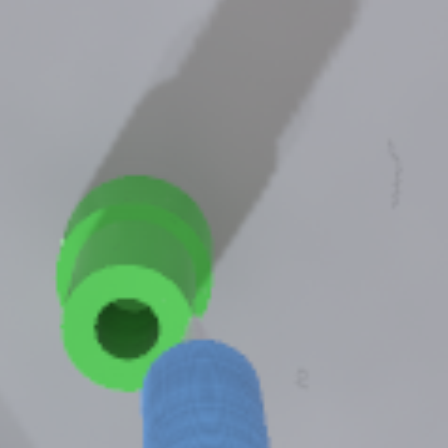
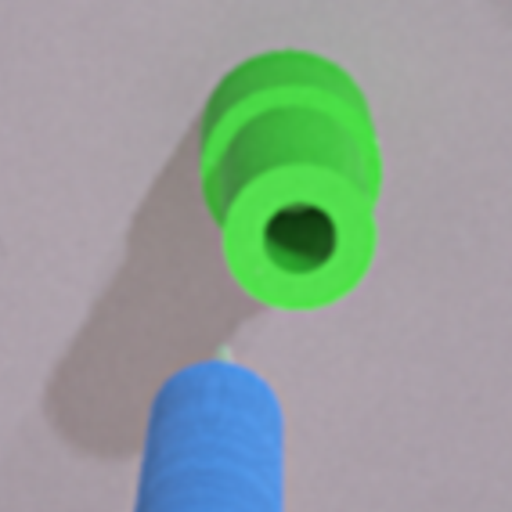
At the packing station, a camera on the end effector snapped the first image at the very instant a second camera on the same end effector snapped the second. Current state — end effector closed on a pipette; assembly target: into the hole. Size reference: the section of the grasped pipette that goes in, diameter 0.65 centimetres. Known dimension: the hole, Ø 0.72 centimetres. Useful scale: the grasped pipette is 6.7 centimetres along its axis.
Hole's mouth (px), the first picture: (127, 329)
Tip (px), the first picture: (194, 321)
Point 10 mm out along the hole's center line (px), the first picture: (123, 356)
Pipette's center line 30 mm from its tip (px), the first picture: (205, 437)
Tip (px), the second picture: (222, 351)
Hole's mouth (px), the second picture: (299, 238)
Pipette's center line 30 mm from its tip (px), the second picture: (211, 469)
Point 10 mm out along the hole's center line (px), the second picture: (304, 274)
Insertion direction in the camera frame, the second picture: [-0.01, -0.46, 0.89]
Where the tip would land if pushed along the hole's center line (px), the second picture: (219, 292)
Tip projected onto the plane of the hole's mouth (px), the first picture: (196, 281)
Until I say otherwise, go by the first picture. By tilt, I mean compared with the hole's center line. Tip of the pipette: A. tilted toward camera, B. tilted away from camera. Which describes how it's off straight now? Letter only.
A
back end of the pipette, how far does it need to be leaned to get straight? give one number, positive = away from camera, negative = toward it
-3°
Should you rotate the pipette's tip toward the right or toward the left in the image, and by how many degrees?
Toward the right, 3°
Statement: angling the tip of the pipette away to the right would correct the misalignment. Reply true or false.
true
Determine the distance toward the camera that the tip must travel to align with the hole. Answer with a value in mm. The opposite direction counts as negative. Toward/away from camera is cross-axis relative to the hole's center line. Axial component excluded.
-6
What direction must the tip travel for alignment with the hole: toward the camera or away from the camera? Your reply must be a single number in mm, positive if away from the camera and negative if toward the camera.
6
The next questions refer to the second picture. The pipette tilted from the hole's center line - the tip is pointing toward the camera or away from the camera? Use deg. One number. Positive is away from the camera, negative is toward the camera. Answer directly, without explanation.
4
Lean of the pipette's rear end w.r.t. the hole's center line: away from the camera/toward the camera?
Toward
